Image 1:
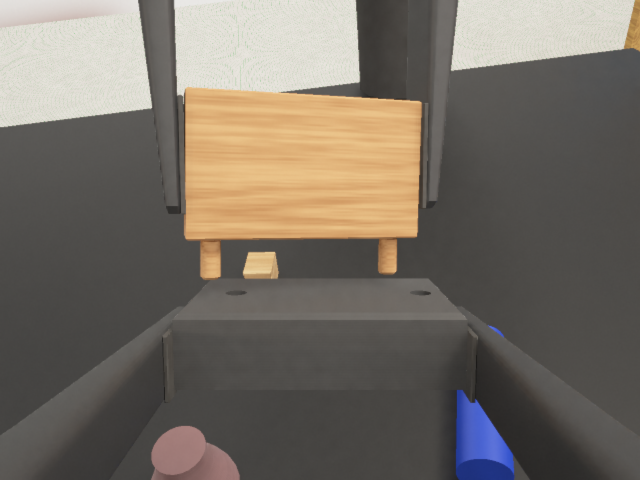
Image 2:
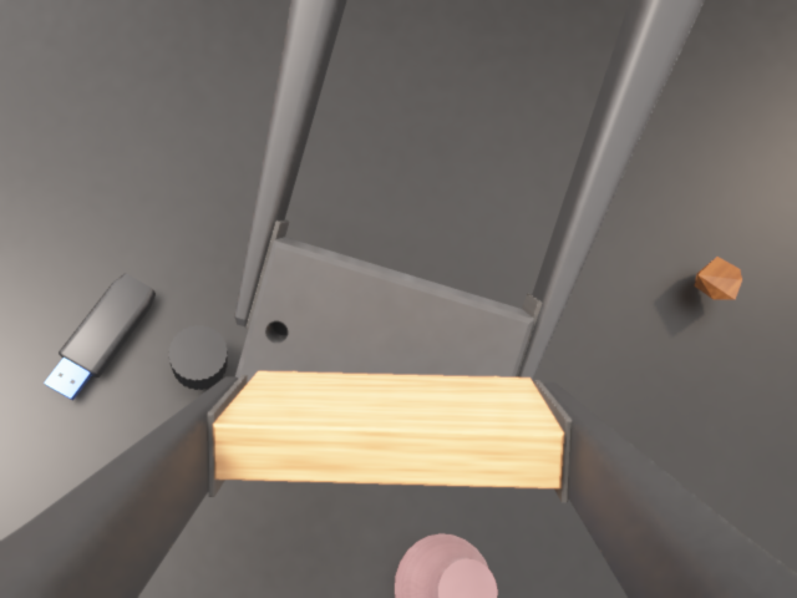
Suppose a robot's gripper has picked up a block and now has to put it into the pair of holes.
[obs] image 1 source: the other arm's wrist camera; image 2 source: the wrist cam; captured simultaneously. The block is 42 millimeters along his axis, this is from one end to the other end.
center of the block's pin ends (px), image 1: [302, 276]
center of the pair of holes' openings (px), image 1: [328, 292]
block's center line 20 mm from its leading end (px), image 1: [304, 192]
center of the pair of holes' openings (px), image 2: [371, 360]
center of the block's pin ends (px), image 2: [394, 383]
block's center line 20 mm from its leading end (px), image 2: [391, 412]
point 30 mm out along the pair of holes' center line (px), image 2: [365, 398]
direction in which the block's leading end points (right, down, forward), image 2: [0.02, -0.14, 0.99]
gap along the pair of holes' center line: 3.5 mm
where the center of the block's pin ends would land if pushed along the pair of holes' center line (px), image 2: [394, 379]
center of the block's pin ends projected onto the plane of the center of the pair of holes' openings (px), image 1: [302, 290]
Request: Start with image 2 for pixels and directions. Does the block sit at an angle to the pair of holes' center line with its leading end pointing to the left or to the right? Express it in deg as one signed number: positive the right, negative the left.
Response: 1
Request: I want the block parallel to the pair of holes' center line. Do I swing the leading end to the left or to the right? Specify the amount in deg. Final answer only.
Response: 1° left
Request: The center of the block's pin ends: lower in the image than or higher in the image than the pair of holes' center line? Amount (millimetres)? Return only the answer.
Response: 4.3 mm lower
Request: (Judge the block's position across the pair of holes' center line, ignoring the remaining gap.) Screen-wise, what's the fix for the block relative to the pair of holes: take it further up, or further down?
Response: Take it further up on the screen.
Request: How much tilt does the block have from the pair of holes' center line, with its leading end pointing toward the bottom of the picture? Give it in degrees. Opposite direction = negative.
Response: -1
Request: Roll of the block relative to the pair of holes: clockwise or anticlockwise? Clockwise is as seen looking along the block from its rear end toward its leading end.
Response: anticlockwise
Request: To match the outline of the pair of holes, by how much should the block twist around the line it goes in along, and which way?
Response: Clockwise, 16°.
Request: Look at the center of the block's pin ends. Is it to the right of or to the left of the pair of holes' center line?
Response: right
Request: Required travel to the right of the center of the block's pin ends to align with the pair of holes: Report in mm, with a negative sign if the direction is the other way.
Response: -5.1
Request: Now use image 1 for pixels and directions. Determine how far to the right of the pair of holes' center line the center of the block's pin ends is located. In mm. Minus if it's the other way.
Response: -6.1
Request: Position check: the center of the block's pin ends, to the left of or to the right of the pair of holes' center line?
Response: left
